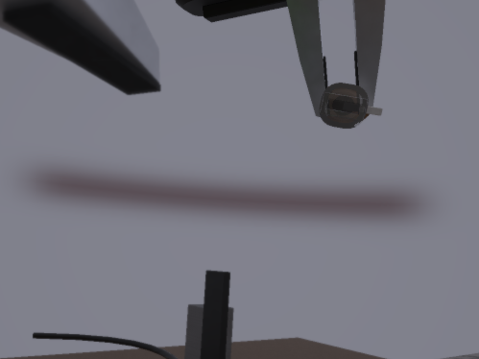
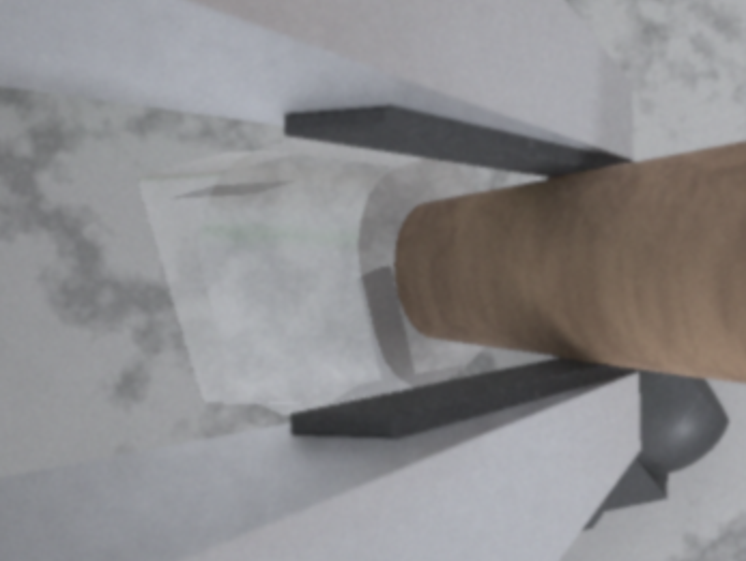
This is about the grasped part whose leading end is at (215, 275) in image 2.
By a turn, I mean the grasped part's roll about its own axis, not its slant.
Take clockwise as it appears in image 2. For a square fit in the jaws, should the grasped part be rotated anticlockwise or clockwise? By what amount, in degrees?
17° clockwise
